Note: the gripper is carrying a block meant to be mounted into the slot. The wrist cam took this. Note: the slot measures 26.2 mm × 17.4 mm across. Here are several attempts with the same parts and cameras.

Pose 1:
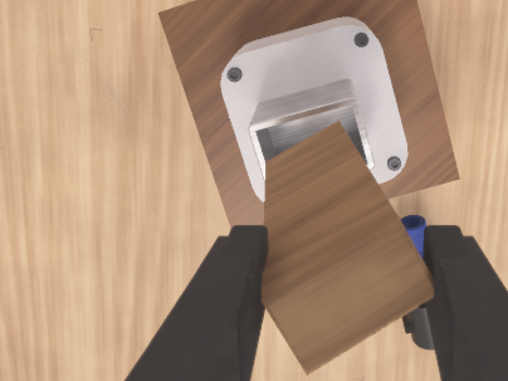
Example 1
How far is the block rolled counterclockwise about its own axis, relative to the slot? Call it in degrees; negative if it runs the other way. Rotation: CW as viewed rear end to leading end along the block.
13.0
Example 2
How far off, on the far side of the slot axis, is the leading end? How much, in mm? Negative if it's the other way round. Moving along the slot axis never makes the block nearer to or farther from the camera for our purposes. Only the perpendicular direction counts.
2.0
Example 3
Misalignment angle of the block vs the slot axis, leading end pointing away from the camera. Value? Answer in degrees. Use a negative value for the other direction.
5.6
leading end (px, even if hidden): (314, 160)
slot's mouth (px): (312, 147)
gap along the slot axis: 3.9 mm

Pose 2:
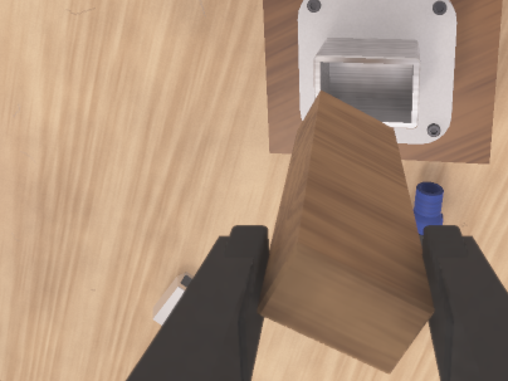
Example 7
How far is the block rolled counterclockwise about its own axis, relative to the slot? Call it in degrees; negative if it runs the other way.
-29.2
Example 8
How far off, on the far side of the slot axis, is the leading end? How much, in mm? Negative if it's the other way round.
5.1
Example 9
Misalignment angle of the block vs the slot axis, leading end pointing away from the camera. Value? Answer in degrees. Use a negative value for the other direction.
2.6
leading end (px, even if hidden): (345, 128)
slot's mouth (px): (366, 92)
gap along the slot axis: 15.7 mm

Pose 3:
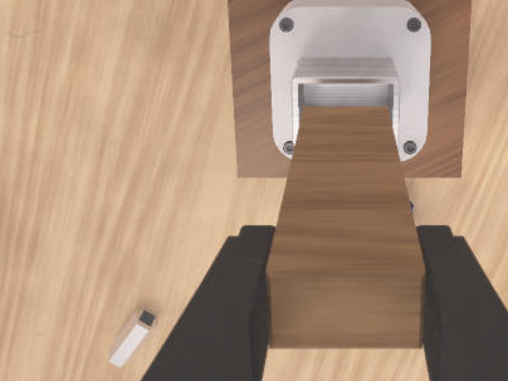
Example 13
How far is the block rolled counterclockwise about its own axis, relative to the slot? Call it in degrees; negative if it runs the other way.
0.0
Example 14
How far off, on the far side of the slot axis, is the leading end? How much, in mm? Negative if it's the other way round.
0.0
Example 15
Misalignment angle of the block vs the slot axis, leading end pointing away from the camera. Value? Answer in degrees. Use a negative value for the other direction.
0.0
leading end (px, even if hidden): (345, 128)
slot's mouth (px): (345, 113)
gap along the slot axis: 10.6 mm

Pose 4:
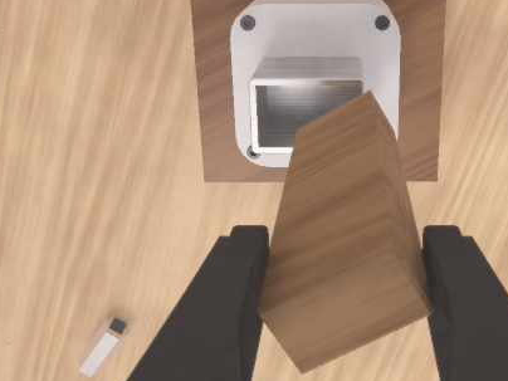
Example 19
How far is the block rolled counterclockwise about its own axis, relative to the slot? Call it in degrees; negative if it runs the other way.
29.6
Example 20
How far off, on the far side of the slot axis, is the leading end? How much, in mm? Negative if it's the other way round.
1.2
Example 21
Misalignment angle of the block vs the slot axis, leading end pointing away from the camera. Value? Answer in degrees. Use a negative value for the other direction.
0.3
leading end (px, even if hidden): (345, 128)
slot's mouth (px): (307, 117)
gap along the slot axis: 2.9 mm

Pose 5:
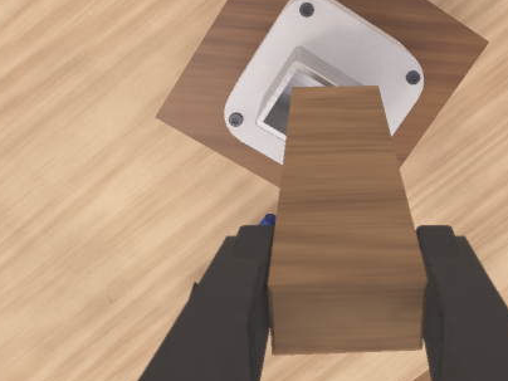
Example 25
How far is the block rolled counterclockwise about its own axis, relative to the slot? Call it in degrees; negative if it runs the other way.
33.5
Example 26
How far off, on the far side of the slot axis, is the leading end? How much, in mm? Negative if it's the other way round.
-5.8
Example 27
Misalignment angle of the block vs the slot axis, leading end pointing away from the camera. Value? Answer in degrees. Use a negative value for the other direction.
-8.6
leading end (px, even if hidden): (335, 107)
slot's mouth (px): (321, 120)
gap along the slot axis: 7.8 mm

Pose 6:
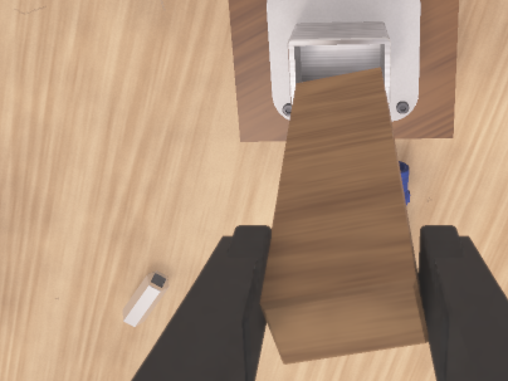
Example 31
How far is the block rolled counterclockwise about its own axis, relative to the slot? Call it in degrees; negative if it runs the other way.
10.8
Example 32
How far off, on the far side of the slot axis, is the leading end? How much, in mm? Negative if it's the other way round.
-1.6
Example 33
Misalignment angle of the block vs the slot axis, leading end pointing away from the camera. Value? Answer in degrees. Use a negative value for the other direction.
-8.2
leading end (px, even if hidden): (343, 96)
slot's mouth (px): (339, 73)
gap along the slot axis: 22.3 mm

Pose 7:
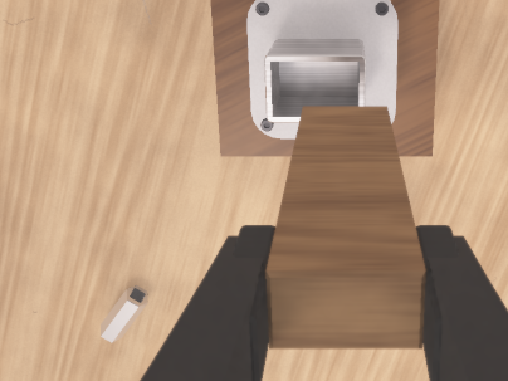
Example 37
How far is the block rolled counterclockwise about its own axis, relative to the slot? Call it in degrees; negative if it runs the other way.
0.0
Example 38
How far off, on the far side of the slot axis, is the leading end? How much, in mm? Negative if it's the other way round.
2.2
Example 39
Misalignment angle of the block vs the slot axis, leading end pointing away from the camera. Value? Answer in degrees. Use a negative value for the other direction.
0.1
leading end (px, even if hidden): (345, 128)
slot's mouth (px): (315, 89)
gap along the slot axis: 22.5 mm

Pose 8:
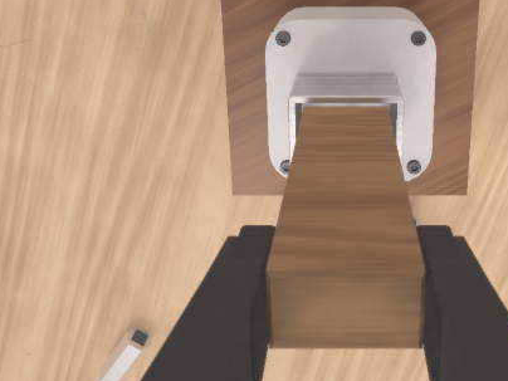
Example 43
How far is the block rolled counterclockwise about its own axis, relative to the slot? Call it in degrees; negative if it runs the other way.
0.0
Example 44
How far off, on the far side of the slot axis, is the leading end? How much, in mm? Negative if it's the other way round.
-2.0
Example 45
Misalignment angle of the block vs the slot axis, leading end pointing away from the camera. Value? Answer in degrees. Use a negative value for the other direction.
0.0
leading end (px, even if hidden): (345, 128)
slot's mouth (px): (346, 134)
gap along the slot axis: 0.8 mm
